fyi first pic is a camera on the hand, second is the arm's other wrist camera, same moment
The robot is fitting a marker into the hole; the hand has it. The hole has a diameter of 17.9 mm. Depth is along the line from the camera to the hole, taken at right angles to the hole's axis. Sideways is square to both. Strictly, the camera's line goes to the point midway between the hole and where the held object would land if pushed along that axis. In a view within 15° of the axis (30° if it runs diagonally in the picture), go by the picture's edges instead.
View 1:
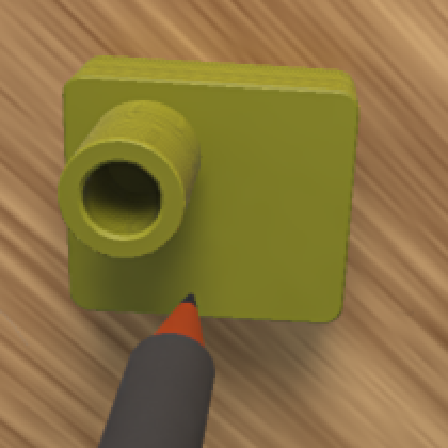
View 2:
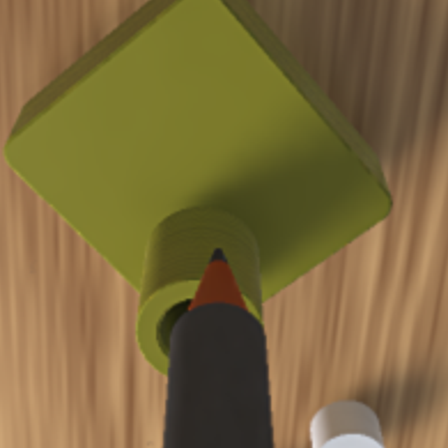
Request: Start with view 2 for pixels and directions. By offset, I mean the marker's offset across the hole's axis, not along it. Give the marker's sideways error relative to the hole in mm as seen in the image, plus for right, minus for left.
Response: +4 mm

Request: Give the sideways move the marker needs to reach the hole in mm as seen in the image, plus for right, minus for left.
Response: -4 mm

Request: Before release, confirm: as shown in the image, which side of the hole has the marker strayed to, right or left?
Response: Right

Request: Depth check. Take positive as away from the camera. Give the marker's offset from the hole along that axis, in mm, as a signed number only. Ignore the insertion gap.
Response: -25
